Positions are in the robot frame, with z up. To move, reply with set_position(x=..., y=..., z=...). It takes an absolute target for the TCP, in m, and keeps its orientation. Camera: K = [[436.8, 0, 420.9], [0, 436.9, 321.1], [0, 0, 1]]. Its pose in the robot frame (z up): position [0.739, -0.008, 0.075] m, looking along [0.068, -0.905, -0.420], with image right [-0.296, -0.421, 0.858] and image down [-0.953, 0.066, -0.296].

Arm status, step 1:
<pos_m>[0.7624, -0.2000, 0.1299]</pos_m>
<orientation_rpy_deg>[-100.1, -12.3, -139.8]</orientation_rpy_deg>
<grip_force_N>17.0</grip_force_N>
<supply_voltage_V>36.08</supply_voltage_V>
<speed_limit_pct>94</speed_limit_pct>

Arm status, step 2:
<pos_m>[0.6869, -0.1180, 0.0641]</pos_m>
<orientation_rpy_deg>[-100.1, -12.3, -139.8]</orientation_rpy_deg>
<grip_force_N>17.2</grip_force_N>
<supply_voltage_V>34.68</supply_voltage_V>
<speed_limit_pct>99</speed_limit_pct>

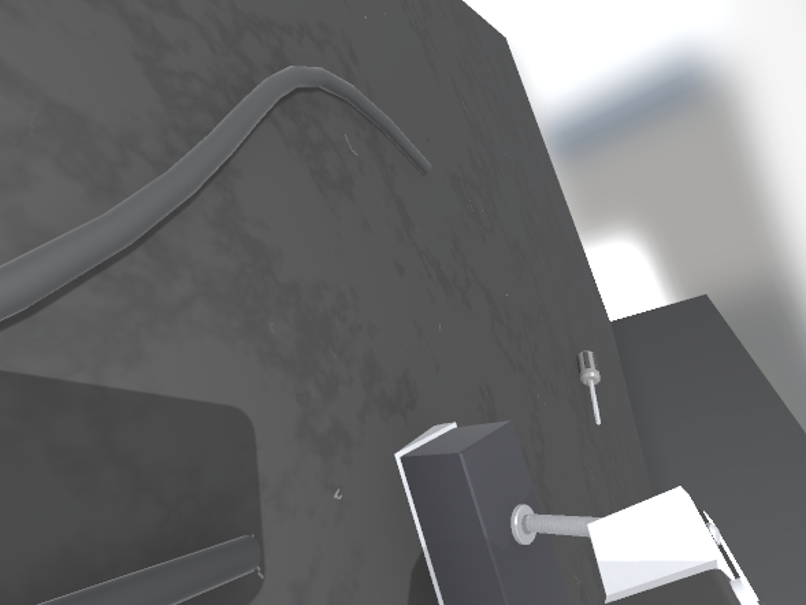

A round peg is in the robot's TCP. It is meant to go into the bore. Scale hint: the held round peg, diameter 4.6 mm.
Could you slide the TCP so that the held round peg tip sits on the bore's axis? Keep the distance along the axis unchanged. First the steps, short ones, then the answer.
Now at [0.6869, -0.1180, 0.0641]
Move by [-0.0022, -0.0029, 0.0010]
x: 0.6869 - 0.0022 = 0.6847
y: -0.1180 - 0.0029 = -0.1209
z: 0.0641 + 0.0010 = 0.0651
=> set_position(x=0.6847, y=-0.1209, z=0.0651)

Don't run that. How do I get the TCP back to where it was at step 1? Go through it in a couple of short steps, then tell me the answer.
Now at [0.6869, -0.1180, 0.0641]
Move by [0.0755, -0.0820, 0.0658]
x: 0.6869 + 0.0755 = 0.7624
y: -0.1180 - 0.0820 = -0.2000
z: 0.0641 + 0.0658 = 0.1299
=> set_position(x=0.7624, y=-0.2000, z=0.1299)
